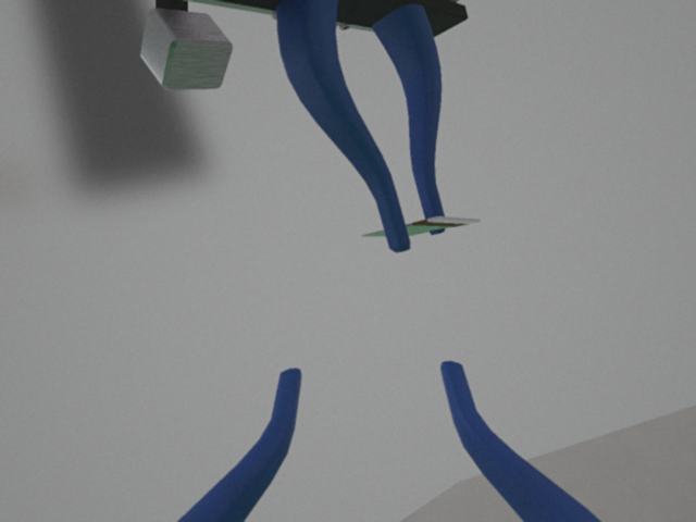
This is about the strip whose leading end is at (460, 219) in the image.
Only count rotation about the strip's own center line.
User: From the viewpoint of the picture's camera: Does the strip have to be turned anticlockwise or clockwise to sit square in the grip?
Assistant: Anticlockwise
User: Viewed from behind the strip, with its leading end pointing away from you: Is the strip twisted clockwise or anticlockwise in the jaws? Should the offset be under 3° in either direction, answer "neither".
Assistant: Anticlockwise
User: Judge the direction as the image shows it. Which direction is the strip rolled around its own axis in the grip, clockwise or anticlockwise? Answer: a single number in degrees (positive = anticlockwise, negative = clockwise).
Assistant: -15
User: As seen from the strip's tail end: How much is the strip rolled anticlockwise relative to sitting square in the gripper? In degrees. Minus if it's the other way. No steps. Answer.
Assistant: 15
